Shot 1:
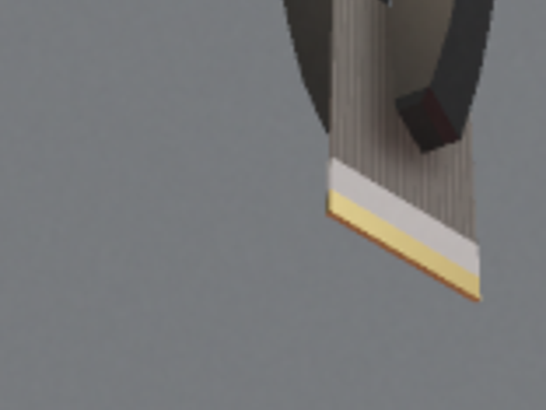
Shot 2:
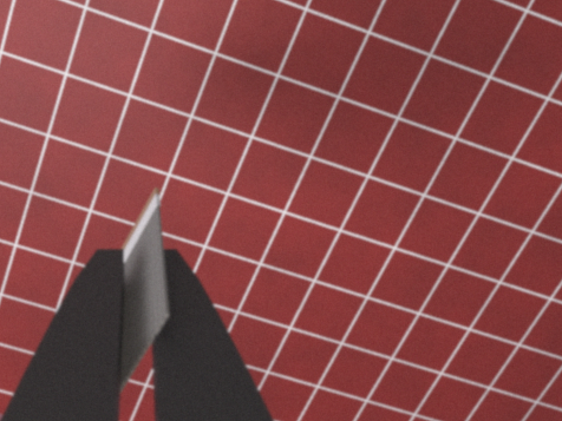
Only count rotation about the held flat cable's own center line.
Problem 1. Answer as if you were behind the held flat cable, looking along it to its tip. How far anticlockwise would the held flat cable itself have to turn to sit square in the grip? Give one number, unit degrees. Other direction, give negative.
+27

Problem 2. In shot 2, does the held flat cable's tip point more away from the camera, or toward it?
away
